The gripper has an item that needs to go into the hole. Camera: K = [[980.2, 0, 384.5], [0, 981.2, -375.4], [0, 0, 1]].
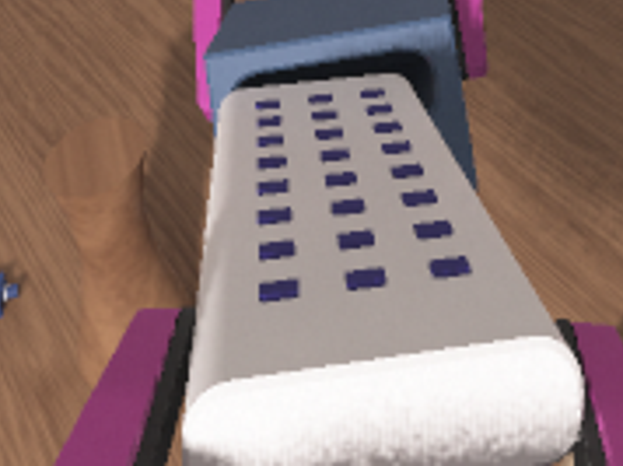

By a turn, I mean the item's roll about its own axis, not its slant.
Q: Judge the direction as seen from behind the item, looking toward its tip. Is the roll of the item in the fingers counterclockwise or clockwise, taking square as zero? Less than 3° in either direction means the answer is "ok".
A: counterclockwise
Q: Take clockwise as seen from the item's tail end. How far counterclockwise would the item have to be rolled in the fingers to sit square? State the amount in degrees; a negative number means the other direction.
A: -6
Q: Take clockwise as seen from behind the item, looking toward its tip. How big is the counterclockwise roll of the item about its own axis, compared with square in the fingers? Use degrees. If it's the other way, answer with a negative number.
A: 6
